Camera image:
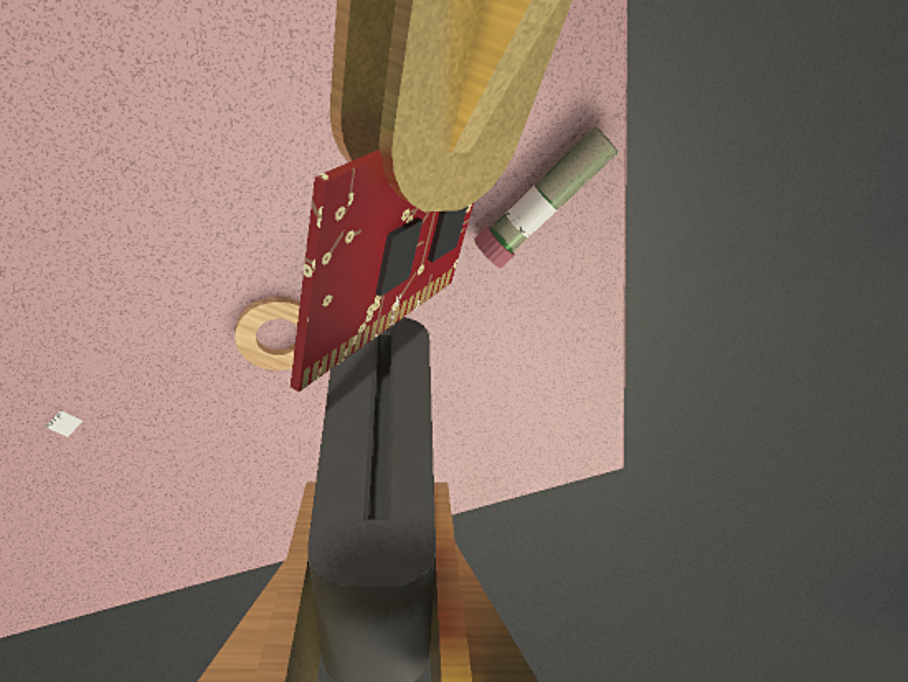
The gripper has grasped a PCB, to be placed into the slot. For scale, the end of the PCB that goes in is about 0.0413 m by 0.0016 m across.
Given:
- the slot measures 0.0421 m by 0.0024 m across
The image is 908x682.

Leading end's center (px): (380, 329)
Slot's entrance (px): (381, 412)
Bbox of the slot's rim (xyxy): [368, 332, 391, 516]
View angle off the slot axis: 46 deg
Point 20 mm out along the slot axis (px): (379, 310)
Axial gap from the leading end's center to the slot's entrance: 10.1 mm
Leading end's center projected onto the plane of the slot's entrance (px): (381, 377)
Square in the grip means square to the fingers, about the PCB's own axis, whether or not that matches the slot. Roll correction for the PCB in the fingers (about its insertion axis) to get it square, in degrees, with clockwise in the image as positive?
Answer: 18°
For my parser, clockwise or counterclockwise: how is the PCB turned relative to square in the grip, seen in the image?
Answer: counterclockwise
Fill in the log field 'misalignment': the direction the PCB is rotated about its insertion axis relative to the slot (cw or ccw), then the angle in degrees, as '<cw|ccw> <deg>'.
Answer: cw 35
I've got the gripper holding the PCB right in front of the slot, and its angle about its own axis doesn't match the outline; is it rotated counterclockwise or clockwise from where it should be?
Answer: It's rotated 35° clockwise from where it should be.
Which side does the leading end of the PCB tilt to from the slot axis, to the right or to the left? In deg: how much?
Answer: Left, 10 deg
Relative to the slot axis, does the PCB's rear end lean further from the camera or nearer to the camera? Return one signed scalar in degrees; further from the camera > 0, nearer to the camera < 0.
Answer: -1
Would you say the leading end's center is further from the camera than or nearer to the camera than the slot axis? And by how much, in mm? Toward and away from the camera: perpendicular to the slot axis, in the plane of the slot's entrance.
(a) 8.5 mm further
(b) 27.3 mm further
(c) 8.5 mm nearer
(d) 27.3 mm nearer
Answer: a
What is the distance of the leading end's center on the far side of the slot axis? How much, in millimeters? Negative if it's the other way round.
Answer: 8.5
